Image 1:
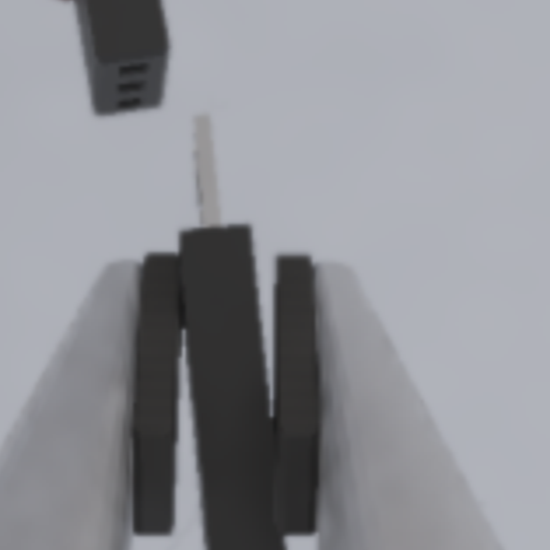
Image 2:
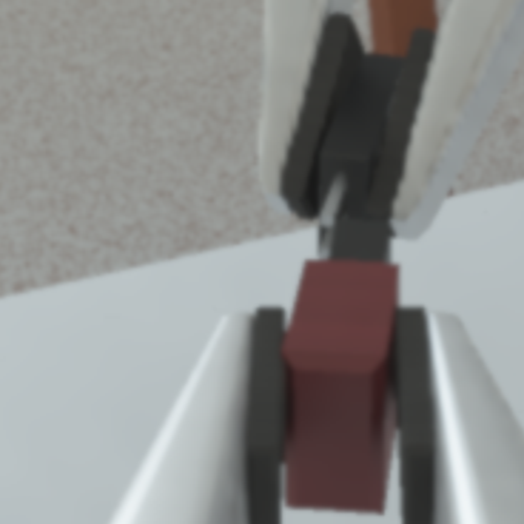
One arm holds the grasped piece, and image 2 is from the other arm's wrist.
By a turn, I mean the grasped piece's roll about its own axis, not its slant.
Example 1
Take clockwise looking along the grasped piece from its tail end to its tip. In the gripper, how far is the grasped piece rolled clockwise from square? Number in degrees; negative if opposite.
0.8
